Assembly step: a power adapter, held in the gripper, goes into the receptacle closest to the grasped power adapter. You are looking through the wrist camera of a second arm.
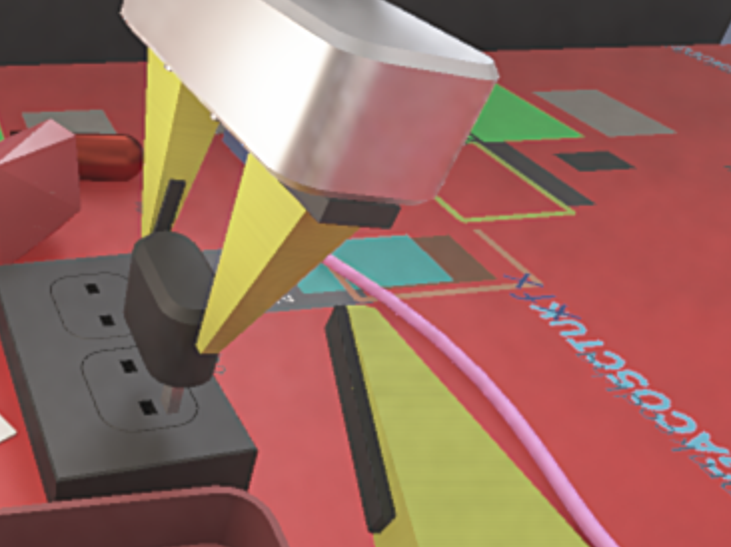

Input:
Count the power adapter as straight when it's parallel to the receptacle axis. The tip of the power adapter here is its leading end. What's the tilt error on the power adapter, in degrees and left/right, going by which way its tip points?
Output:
2° left

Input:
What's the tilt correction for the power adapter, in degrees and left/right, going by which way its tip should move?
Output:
2° right

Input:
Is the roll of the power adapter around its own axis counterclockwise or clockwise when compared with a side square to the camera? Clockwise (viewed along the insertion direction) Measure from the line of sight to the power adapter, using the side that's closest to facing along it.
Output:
Counterclockwise

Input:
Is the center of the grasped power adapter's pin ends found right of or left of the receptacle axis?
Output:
Right

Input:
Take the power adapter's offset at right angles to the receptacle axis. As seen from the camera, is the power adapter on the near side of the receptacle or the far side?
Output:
near

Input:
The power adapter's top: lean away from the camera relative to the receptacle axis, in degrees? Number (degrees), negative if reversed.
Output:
-5

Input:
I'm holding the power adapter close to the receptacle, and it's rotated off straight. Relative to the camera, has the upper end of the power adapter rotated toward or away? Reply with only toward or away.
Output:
toward
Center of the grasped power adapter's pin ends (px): [158, 383]
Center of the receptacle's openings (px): [138, 386]
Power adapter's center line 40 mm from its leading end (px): [177, 291]
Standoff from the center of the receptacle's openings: 7.5 mm
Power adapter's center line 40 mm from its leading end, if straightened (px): [172, 284]
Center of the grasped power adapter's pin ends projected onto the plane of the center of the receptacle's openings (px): [156, 400]
